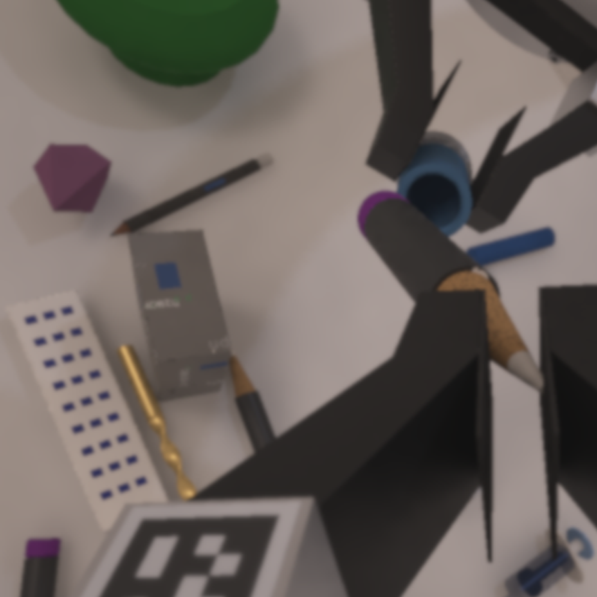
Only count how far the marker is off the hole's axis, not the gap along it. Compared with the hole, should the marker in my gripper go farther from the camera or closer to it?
It should go closer to the camera.
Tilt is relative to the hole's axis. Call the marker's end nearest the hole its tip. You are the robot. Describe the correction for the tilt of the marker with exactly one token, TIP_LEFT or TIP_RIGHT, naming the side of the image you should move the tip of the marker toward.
TIP_RIGHT
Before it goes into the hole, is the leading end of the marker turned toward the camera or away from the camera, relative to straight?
away
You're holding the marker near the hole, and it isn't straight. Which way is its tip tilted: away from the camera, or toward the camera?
away
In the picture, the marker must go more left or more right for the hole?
More right
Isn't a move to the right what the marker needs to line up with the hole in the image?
Yes
